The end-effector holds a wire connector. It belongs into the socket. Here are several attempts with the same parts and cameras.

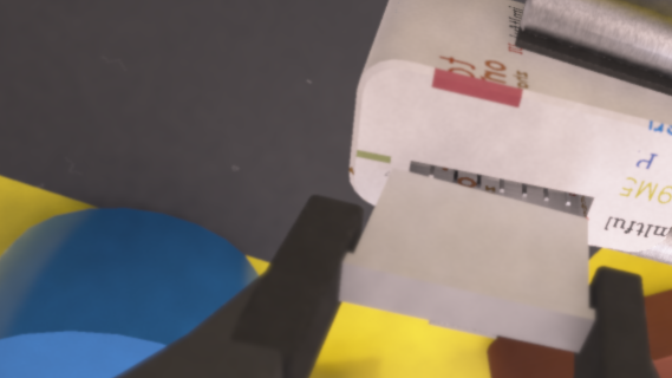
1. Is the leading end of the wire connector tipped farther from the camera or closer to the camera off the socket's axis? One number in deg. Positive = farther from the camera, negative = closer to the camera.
2

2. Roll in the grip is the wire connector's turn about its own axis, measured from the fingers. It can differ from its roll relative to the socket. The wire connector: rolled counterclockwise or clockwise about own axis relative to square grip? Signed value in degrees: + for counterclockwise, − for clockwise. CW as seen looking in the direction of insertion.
0

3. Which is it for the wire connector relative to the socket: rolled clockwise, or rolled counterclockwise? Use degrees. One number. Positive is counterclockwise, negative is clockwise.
0

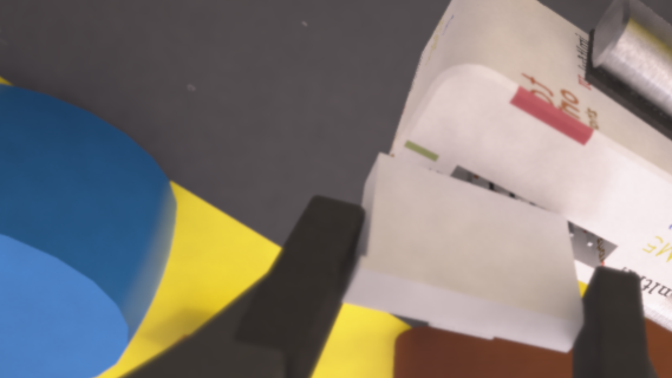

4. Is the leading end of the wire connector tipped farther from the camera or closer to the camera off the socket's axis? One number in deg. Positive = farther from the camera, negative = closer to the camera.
-4

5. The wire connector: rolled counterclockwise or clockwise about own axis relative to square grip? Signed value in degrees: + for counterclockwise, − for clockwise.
-14

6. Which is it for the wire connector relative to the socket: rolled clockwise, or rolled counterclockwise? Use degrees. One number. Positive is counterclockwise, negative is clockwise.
4
